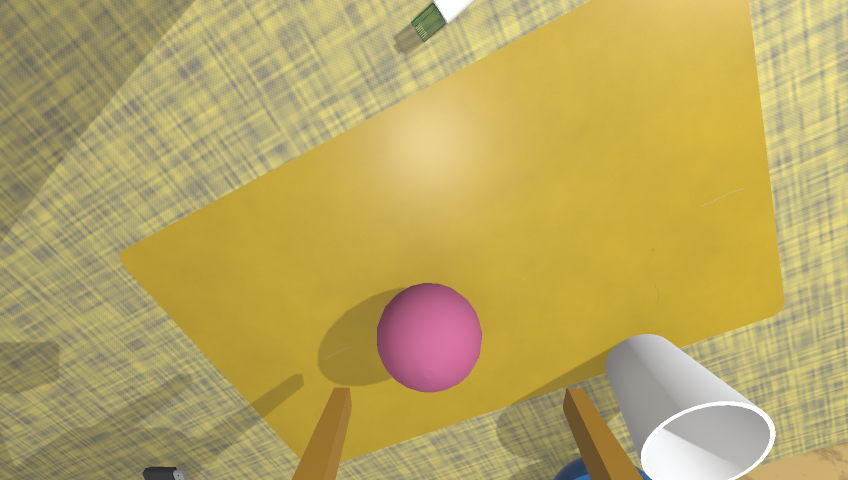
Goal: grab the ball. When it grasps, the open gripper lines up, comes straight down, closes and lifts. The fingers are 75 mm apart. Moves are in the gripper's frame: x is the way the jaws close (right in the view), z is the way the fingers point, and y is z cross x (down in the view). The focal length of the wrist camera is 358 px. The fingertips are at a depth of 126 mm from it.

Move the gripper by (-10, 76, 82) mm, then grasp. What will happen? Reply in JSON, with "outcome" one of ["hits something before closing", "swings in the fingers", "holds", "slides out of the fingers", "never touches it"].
{"outcome": "slides out of the fingers"}

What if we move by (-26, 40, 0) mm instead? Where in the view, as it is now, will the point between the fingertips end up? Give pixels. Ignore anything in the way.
(389, 471)

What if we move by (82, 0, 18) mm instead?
(661, 362)

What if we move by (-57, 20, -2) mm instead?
(302, 440)
